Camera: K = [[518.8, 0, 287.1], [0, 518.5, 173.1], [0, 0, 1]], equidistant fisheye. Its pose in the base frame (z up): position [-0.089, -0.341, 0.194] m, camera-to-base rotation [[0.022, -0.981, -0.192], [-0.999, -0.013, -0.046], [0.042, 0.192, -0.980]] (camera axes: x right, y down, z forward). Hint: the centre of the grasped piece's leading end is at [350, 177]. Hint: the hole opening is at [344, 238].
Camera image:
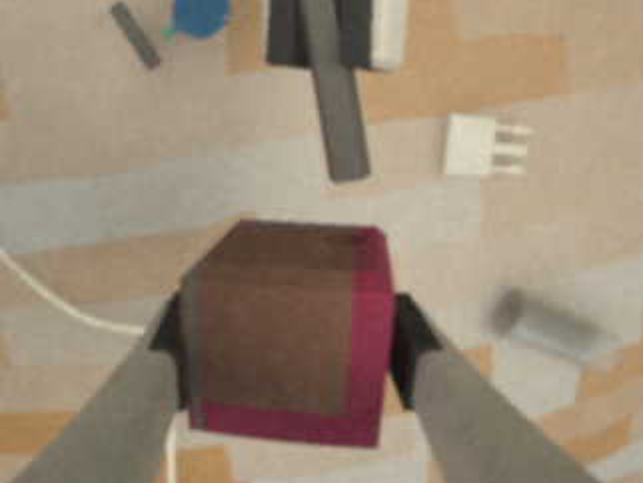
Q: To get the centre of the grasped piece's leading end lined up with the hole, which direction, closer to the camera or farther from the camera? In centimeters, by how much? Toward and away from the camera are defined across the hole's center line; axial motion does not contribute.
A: 0.13 cm closer
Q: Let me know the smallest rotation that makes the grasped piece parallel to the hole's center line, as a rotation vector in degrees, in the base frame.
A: [0, 1, -11]
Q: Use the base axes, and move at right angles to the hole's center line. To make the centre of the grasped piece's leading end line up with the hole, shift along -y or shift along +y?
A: +y
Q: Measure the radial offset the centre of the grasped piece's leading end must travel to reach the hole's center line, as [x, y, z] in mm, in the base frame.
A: [0.0, 0.8, 1.2]
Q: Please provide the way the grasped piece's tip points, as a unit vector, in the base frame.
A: [-0.98, -0.20, 0.02]
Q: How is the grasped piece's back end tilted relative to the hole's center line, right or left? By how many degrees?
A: 11° left
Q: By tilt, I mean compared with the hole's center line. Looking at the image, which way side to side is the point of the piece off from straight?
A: Right
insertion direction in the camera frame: [-0.02, 0.99, 0.15]
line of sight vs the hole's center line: 74°
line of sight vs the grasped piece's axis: 78°
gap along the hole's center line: 1.02 cm
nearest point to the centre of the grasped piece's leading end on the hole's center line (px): [346, 178]
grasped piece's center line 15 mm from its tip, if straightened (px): [353, 87]
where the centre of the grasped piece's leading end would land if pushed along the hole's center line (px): [347, 236]
